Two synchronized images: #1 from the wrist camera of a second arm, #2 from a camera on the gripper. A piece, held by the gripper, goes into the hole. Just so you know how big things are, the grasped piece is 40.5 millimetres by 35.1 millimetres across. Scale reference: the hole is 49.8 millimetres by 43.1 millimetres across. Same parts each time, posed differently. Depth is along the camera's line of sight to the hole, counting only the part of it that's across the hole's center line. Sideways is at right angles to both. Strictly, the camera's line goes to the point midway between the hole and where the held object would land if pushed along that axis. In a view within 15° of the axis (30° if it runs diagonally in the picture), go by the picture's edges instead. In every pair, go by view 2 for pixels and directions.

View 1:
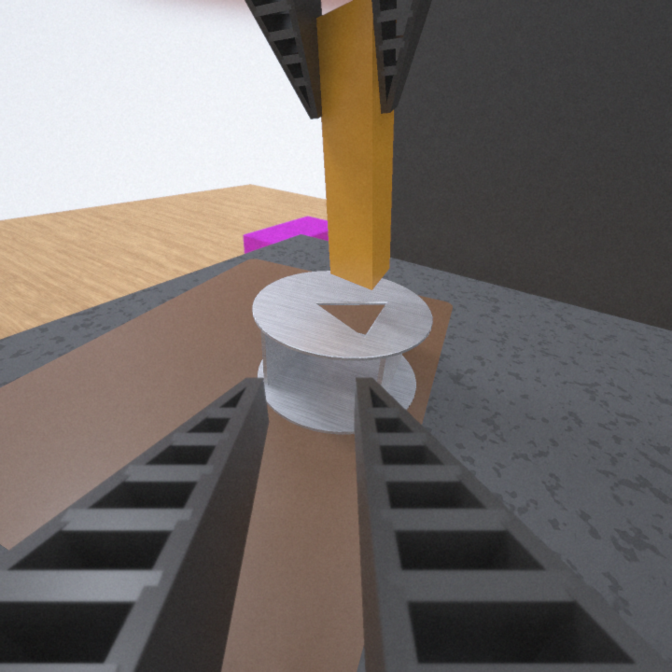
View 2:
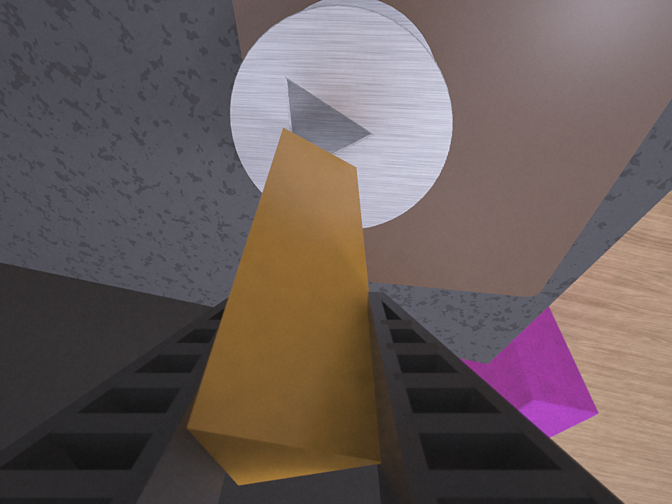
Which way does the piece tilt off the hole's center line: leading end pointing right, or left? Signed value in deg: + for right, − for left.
-6.7
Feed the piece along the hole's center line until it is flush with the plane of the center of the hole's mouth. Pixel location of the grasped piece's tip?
(317,149)
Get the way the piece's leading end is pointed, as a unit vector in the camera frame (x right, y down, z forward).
[0.00, -0.68, 0.74]
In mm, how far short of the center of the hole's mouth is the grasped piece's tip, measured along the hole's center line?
21.3 mm

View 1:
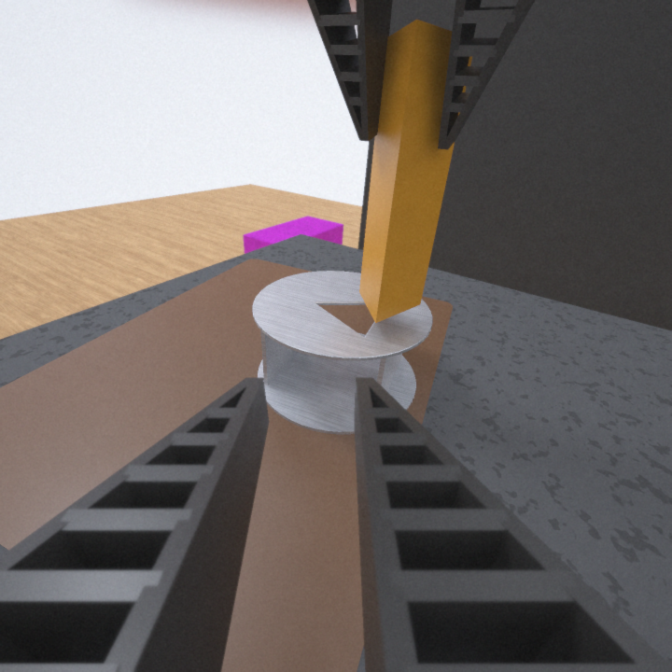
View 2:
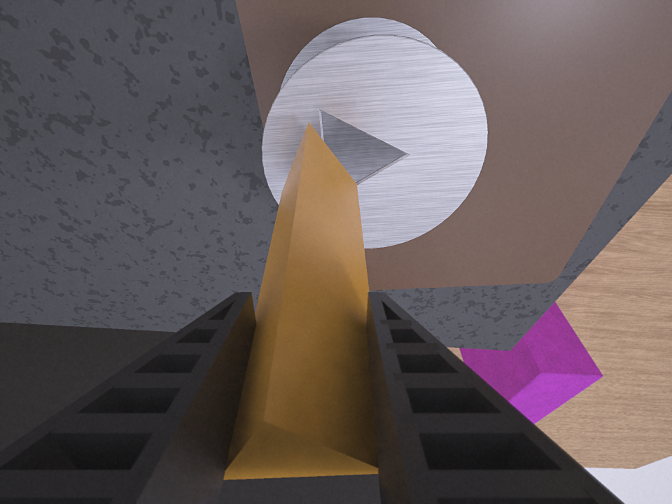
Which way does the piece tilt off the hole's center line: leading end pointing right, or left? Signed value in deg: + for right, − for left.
-0.6
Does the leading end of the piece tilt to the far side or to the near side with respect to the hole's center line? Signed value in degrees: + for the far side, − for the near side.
0.2
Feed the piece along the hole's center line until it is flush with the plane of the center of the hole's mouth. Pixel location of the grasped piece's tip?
(316,158)
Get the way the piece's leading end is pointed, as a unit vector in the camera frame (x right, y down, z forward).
[-0.01, -0.67, 0.74]
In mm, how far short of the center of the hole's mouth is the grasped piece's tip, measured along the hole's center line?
10.3 mm

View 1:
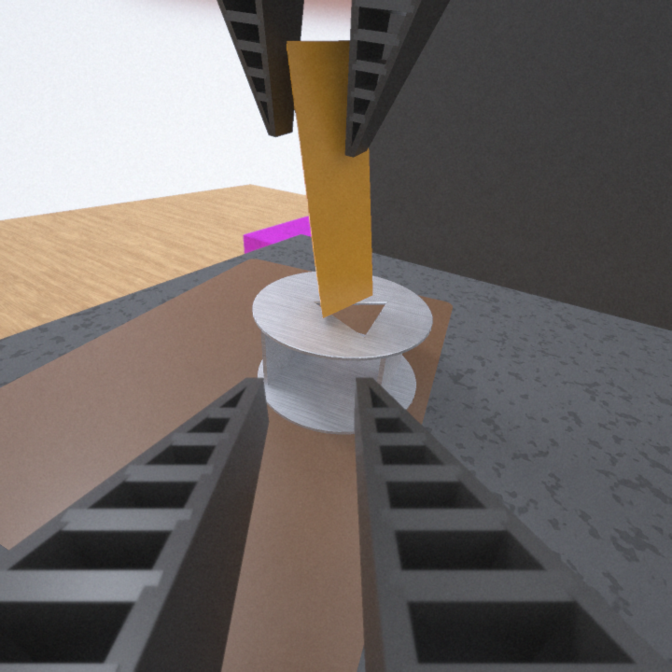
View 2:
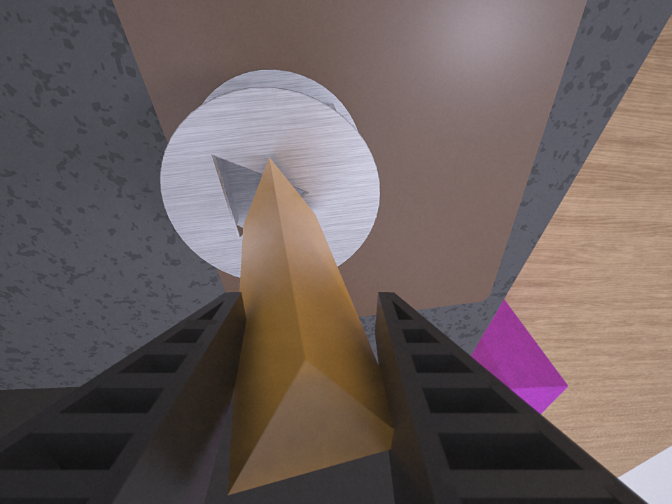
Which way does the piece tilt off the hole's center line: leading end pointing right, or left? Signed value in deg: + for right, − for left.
-4.9
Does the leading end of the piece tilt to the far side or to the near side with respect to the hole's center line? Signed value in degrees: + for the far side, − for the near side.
7.6
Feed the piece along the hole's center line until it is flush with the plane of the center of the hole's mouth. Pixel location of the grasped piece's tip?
(277,195)
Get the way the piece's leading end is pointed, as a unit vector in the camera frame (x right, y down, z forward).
[-0.22, -0.50, 0.84]
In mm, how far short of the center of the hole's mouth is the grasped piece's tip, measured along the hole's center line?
5.9 mm
